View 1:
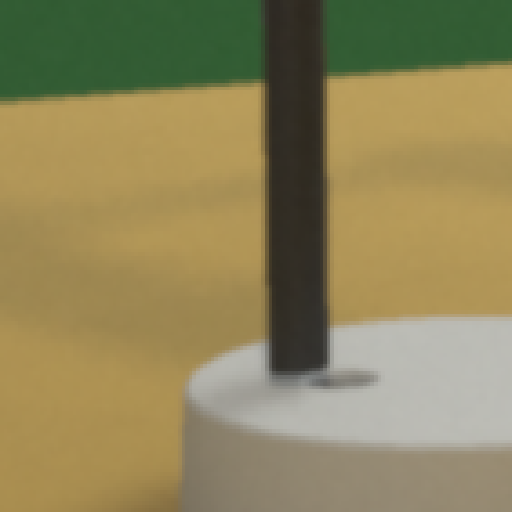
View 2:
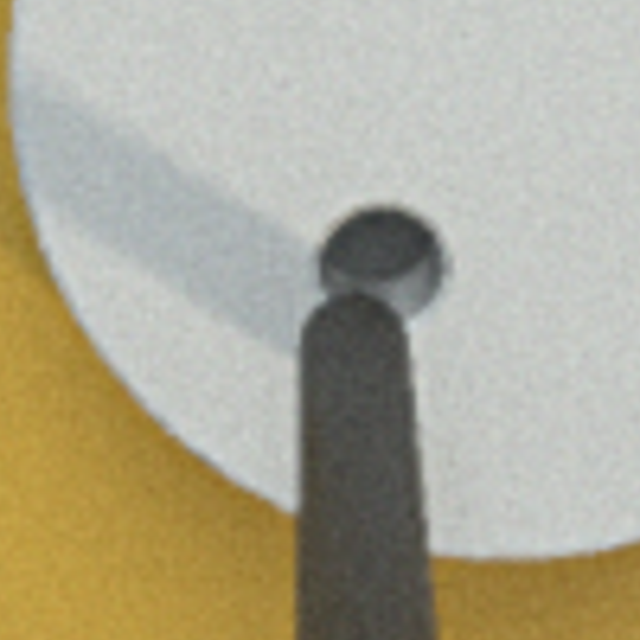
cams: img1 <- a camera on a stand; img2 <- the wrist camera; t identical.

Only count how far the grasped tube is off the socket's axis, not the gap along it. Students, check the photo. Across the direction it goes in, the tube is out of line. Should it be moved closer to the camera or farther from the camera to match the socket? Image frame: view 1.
Farther
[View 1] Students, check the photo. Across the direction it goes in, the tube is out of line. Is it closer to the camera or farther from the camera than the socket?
Closer
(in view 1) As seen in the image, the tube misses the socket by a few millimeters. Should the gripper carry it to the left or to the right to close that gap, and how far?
To the right, 5.0 mm
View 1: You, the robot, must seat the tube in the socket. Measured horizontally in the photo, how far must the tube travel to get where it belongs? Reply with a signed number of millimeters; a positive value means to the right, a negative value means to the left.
+5.0 mm
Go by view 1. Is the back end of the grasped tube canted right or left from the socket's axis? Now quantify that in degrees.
2 deg left
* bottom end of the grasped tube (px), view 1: [298, 367]
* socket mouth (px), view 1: [339, 379]
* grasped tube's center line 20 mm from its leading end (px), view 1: [296, 208]
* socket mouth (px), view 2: [381, 270]
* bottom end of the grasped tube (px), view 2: [354, 345]
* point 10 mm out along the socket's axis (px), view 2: [387, 310]
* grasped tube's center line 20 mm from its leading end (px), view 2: [358, 450]
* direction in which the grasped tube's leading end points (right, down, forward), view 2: [-0.02, -0.42, 0.91]
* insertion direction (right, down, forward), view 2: [-0.04, -0.39, 0.92]
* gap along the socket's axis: 1.9 mm
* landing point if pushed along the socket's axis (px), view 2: [353, 337]
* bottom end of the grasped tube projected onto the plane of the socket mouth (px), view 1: [298, 383]
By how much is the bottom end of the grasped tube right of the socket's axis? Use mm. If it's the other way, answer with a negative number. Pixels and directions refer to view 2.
-2.5
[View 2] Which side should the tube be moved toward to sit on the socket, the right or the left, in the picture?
right
